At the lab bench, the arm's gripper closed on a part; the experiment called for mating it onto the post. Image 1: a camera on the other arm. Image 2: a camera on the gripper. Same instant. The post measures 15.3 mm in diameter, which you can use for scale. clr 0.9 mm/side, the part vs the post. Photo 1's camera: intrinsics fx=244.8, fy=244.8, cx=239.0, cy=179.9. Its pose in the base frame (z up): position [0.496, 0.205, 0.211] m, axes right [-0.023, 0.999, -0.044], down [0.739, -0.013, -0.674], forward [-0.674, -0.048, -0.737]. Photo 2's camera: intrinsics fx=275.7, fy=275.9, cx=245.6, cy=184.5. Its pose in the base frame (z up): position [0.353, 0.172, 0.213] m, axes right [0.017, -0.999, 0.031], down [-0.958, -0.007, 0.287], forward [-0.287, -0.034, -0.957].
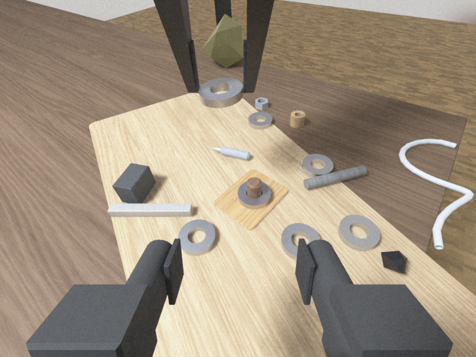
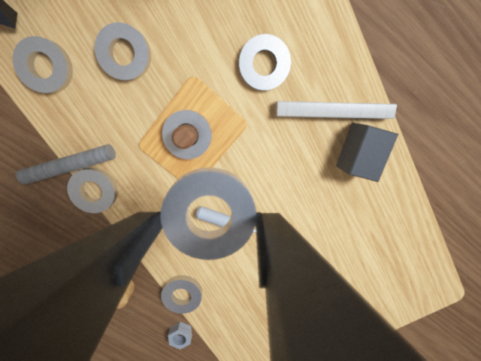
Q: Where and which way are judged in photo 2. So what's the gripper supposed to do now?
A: Tilt the part's rear end 3 degrees to the left, pivoting on its leading end. Shift the part 25.7 mm to the left and 18.2 mm toward the top of the picture. Then guide it straight on.
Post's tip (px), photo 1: [254, 181]
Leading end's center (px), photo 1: [221, 96]
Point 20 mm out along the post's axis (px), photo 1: [254, 167]
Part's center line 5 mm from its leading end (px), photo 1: [220, 90]
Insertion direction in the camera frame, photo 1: [0.04, 0.67, 0.74]
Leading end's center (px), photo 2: [210, 210]
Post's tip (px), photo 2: [182, 138]
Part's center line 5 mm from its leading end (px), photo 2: [209, 215]
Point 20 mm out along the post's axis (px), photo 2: [175, 142]
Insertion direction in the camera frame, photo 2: [-0.03, -0.29, 0.96]
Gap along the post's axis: 84.2 mm
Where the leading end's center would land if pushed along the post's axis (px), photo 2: [221, 164]
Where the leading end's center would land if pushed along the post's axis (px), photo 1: [229, 169]

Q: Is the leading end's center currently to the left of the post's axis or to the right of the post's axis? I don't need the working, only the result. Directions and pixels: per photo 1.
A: Left

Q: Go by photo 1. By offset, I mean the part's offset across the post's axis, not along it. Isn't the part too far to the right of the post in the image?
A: No
